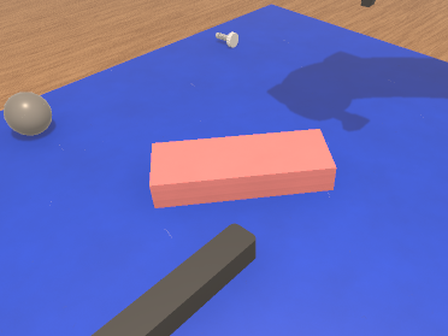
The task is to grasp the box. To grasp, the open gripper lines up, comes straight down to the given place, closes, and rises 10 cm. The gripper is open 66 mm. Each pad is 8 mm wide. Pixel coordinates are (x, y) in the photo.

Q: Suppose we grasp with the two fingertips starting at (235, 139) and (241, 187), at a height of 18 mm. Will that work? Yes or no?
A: Yes
